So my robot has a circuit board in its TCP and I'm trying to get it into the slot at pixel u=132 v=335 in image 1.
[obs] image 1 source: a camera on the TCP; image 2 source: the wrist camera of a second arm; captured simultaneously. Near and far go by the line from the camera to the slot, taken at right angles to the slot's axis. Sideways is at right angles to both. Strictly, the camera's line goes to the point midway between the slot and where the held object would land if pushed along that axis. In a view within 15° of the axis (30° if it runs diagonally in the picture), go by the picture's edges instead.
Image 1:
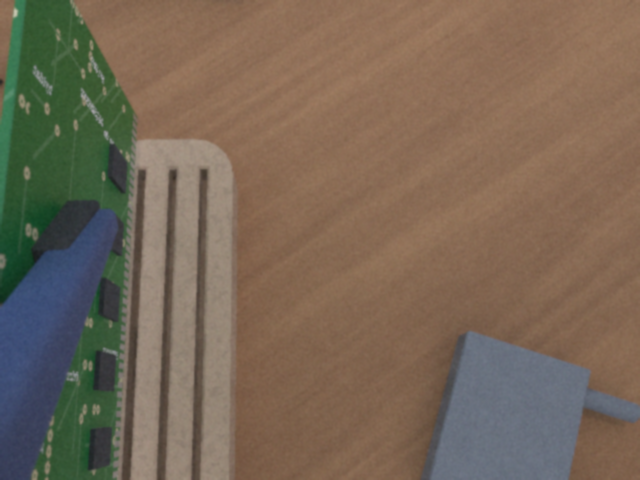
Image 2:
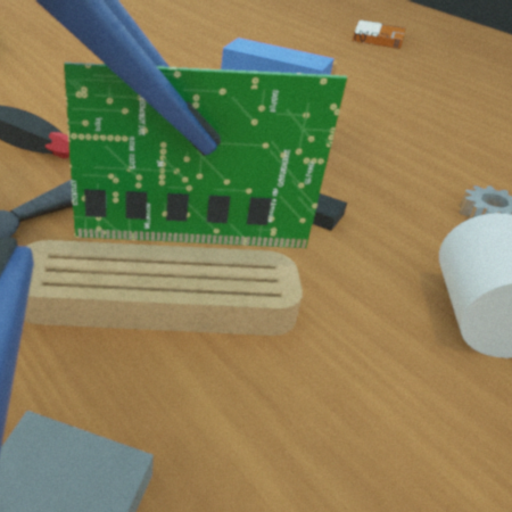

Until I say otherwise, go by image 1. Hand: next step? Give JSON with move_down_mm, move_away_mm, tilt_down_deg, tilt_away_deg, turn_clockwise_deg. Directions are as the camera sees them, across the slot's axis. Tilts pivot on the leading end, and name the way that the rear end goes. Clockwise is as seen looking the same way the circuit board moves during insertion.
{"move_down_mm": 8.5, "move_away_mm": -4.7, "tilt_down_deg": 0, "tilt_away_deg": 0, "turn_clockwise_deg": 0}

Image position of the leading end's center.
[124, 287]

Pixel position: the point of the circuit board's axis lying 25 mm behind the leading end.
[89, 262]

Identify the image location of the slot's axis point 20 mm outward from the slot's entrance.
[107, 324]

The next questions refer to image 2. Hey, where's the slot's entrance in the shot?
[162, 261]

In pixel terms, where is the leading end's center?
[190, 241]

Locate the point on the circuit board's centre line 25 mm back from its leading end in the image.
[195, 181]

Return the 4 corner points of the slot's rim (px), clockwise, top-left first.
[54, 254], [271, 264], [271, 268], [53, 257]

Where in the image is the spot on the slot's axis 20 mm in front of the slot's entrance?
[164, 216]

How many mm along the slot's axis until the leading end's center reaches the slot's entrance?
9.5 mm

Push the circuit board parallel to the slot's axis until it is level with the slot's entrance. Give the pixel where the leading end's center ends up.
[188, 262]

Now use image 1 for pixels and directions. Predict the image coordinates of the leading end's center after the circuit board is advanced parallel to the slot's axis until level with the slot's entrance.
[135, 294]
